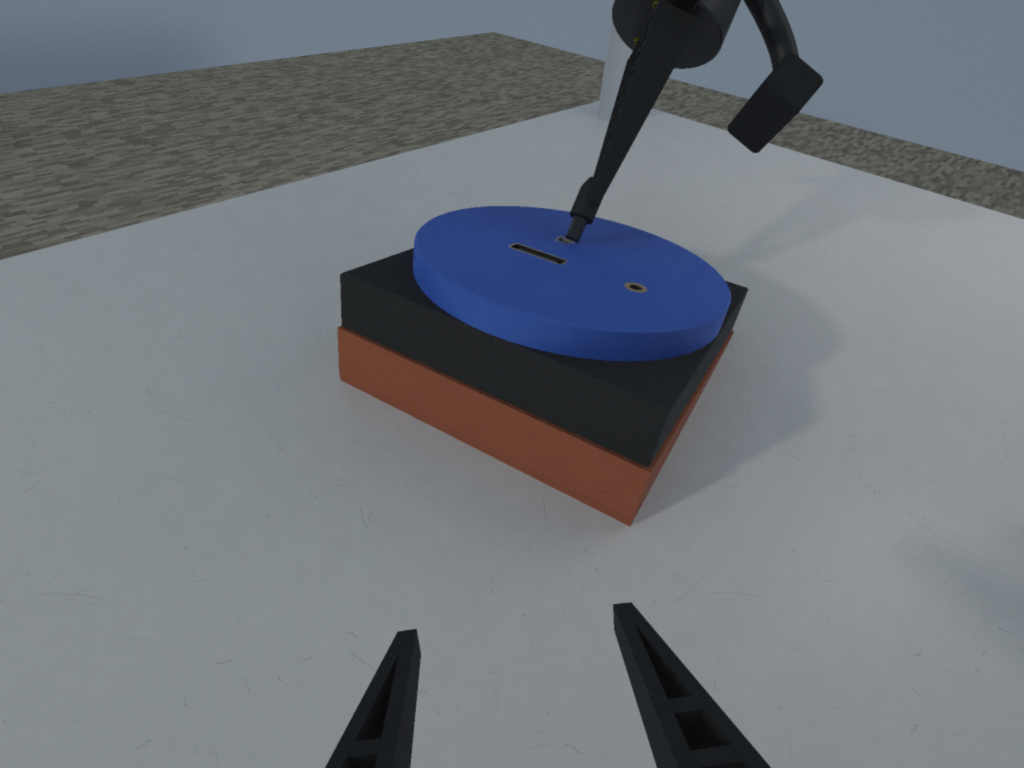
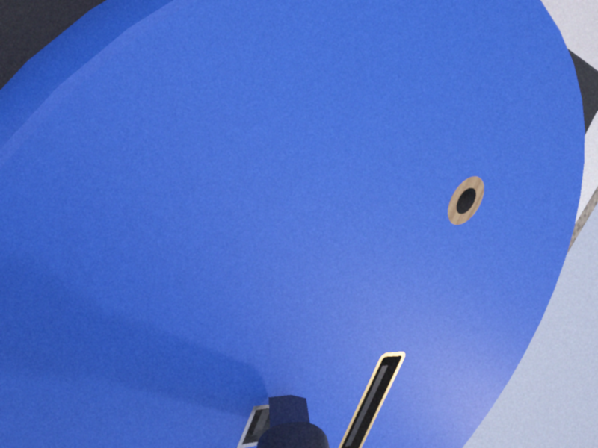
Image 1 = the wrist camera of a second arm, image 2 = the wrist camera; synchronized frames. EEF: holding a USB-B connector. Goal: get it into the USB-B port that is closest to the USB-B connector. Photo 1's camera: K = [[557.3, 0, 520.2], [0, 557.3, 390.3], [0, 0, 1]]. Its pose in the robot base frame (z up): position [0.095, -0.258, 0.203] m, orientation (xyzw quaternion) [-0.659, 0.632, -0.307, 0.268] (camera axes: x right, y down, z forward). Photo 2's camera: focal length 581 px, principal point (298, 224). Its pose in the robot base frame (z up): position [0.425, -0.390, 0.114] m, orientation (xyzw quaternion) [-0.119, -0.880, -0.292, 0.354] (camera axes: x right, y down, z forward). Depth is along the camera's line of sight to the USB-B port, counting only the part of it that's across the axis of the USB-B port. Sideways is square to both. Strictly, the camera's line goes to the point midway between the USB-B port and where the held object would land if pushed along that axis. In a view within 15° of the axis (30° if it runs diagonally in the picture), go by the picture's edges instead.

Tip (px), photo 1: (572, 239)
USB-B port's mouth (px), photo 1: (565, 240)
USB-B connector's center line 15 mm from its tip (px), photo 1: (582, 213)
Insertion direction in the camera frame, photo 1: [-0.15, 0.82, 0.55]
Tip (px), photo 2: (288, 411)
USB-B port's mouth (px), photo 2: (263, 424)
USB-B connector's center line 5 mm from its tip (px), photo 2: (290, 427)
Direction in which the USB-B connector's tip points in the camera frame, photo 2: [-0.08, -0.30, 0.95]
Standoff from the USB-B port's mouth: 2.7 mm
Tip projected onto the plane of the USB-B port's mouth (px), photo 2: (281, 403)
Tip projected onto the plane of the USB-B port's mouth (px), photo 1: (571, 244)
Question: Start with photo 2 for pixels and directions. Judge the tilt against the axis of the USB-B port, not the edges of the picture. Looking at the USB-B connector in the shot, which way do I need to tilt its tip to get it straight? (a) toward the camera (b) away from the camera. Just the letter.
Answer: a
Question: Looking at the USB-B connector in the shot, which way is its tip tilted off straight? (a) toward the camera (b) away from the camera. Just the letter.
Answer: b
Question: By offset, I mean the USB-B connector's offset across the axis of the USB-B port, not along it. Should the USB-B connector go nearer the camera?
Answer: No
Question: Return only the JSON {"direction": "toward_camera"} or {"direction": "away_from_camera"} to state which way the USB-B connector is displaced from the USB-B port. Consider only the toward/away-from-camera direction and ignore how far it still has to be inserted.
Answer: {"direction": "toward_camera"}
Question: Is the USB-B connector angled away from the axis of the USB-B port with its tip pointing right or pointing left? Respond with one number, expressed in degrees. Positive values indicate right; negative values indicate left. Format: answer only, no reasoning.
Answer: +21
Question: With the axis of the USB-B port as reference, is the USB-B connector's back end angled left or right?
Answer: Left
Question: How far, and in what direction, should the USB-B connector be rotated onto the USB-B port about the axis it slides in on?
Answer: 26 degrees clockwise
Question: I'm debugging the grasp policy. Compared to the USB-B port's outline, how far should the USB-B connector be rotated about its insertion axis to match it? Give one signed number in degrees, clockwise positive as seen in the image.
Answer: 26°
